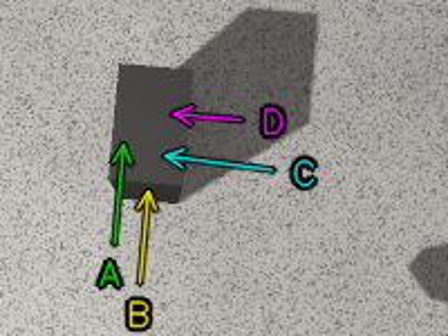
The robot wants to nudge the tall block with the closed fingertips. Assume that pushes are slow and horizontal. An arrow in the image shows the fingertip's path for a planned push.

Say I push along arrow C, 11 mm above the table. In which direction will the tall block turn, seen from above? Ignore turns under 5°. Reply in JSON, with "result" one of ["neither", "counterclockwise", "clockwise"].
{"result": "neither"}
